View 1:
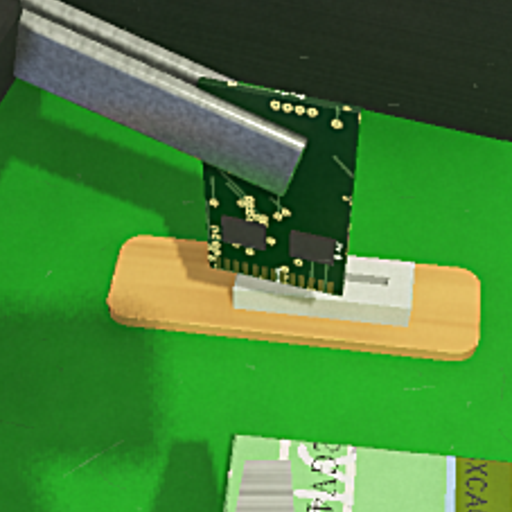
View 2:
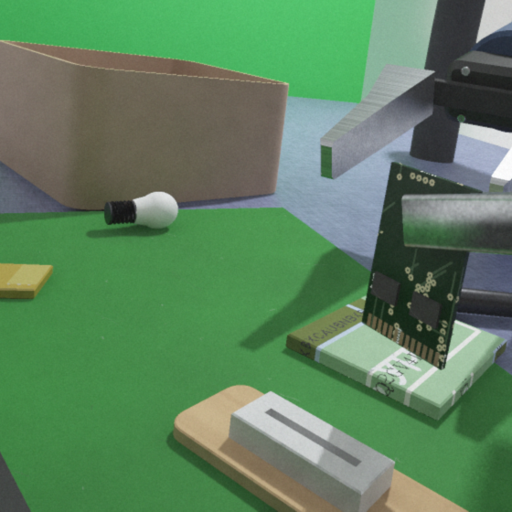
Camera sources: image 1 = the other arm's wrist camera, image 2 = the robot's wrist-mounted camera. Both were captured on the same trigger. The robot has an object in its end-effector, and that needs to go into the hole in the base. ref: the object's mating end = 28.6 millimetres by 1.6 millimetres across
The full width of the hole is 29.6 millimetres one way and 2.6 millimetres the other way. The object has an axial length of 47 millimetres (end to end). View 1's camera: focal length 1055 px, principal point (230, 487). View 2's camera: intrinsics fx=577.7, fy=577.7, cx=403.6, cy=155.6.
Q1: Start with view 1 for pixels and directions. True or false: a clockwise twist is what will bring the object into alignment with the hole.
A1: False

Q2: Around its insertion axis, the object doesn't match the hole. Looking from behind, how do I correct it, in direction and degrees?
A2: Counter-clockwise by 10°

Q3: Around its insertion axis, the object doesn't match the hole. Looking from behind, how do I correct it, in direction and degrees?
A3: Counter-clockwise by 10°

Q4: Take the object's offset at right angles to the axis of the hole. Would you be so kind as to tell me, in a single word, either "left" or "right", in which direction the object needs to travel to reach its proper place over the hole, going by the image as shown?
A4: right

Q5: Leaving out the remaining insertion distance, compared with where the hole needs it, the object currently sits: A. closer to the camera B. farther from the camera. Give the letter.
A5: A

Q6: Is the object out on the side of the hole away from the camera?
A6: No
